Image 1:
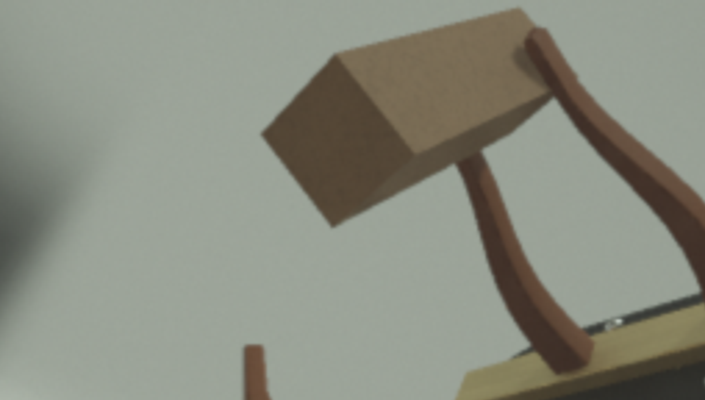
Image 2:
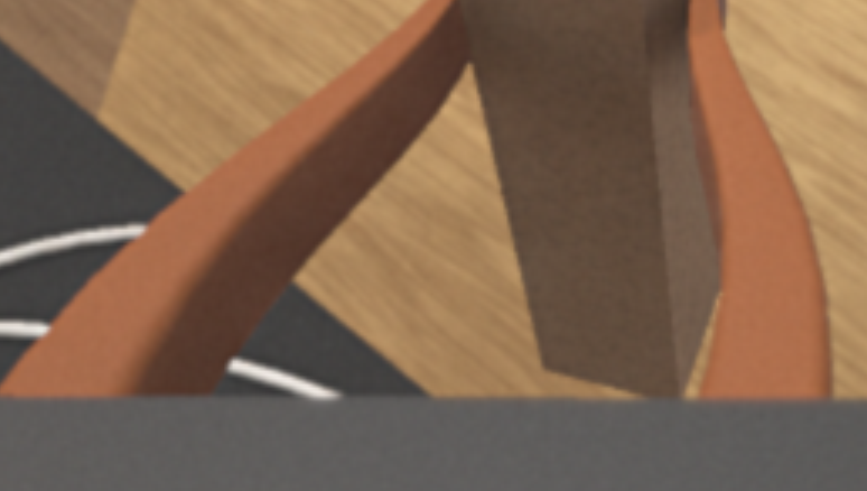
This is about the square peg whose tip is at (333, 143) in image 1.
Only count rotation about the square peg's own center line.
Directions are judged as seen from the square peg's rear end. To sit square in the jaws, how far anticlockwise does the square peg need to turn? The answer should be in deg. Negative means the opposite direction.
14.2
